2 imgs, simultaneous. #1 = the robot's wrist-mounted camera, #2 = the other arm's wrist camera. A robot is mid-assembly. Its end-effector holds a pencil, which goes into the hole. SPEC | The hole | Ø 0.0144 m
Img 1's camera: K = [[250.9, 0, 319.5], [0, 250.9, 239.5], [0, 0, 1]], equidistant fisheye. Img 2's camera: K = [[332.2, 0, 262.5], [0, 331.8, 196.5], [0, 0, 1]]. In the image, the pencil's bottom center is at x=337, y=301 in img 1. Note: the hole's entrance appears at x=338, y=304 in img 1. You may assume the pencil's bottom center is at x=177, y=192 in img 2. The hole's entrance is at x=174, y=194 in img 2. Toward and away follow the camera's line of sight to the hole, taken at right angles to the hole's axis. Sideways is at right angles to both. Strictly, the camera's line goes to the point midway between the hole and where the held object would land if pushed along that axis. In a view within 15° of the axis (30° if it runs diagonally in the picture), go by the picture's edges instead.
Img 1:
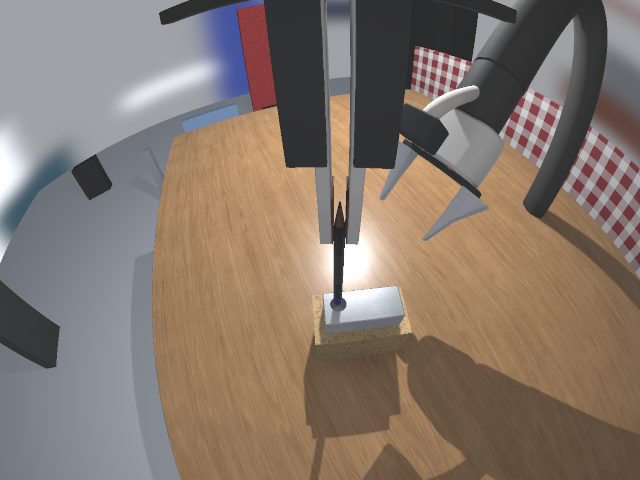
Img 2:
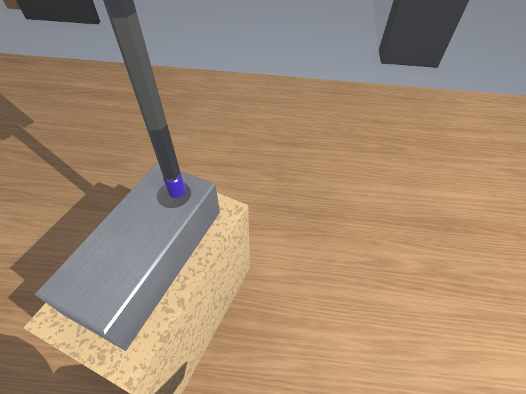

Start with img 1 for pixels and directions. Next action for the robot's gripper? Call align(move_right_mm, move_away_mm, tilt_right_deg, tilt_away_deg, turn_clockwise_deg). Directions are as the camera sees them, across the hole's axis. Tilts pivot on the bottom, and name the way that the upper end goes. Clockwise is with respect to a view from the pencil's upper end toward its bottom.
align(0.8, -1.5, 0, 0, 0)
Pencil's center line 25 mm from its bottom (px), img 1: x=338, y=288
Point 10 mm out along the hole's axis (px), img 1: x=338, y=299
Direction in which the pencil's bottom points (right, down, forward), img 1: [0.05, 0.64, 0.76]
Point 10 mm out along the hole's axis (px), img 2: x=169, y=178
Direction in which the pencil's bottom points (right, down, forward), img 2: [-0.01, 0.61, 0.79]
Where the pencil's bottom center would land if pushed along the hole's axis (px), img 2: x=177, y=194
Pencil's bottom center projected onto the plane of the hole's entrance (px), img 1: x=337, y=302
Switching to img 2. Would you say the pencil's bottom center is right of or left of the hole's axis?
Right
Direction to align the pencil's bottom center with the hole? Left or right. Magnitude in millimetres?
1.5 mm left
